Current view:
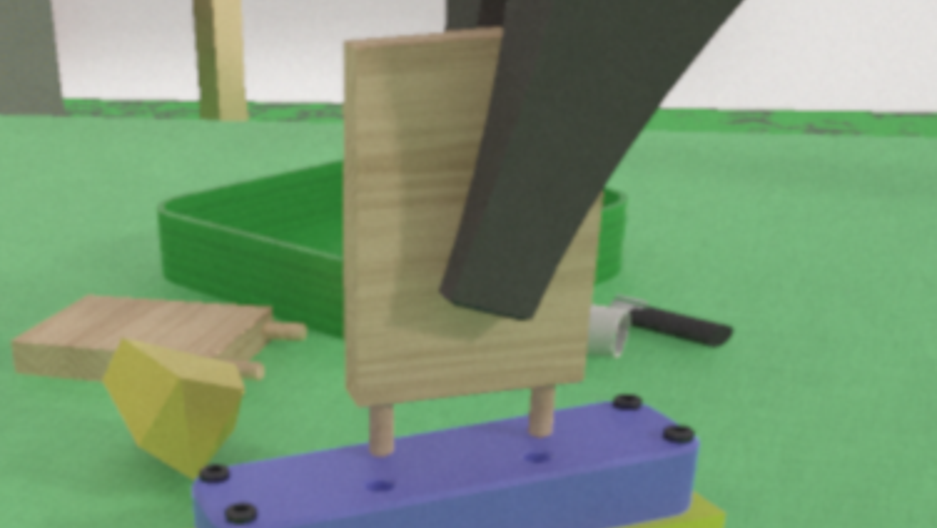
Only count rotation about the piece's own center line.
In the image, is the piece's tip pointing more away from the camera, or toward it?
away
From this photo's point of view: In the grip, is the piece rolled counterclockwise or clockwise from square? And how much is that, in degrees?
clockwise, 2.8°
